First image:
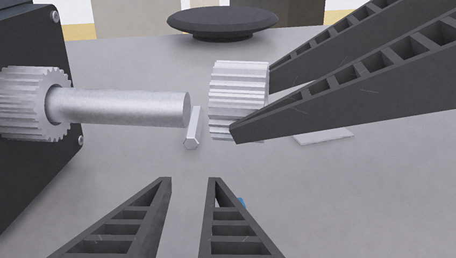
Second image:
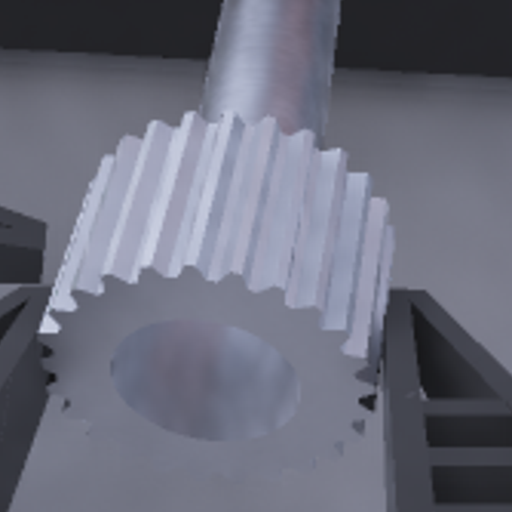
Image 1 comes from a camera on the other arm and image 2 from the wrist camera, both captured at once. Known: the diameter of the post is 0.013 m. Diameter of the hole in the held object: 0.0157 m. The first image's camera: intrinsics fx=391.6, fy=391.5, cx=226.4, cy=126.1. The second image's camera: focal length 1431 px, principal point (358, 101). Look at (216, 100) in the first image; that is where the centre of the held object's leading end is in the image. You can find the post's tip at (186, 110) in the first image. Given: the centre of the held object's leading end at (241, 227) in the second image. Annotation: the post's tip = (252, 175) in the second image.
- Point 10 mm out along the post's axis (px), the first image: (214, 111)
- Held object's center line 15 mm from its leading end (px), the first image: (258, 102)
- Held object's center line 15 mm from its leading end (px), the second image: (211, 358)
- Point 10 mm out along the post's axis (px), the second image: (239, 251)
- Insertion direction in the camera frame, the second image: [0.07, -0.66, 0.75]
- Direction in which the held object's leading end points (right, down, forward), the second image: [0.10, -0.65, 0.75]
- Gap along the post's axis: 11 mm
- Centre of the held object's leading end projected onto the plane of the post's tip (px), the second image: (255, 145)
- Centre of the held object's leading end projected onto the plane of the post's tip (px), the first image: (186, 99)
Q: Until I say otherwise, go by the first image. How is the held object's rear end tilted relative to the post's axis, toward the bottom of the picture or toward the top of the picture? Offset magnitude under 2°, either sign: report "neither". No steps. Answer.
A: neither
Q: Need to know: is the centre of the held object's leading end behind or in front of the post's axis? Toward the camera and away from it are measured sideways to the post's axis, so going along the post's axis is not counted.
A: In front
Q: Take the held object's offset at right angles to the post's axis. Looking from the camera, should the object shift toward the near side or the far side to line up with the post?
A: Far side
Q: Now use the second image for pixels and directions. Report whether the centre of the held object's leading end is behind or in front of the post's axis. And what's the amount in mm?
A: In front, 4 mm
